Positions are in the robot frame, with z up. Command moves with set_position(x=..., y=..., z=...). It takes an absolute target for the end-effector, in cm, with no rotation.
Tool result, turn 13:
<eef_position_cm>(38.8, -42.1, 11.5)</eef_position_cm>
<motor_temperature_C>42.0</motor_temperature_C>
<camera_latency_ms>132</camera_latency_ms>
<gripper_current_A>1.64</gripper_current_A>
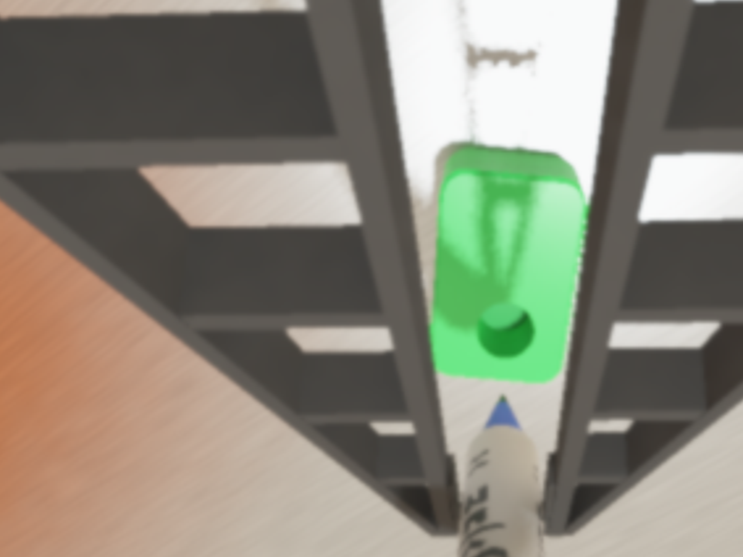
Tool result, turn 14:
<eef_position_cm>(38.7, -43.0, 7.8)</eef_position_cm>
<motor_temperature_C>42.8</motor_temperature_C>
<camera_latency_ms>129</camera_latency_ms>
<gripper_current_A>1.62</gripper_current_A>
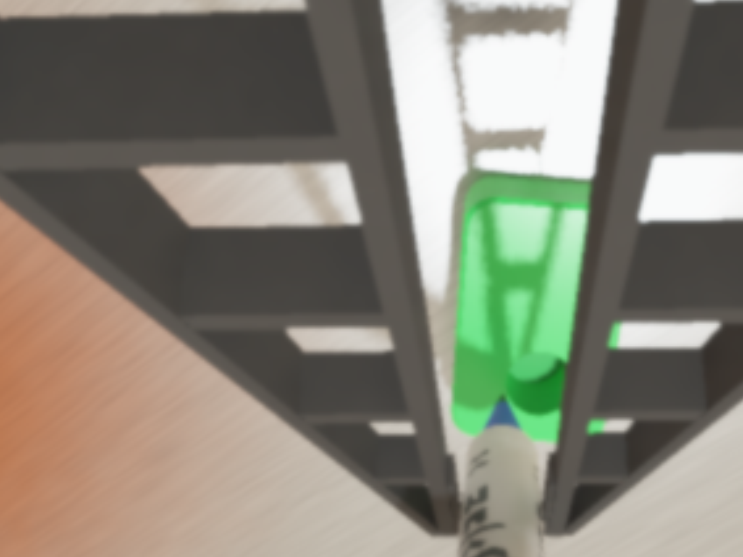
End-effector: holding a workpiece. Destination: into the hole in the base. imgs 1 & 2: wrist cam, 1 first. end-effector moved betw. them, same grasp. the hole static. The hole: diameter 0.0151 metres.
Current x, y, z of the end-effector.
(38.7, -43.0, 7.8)
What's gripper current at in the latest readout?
1.62 A
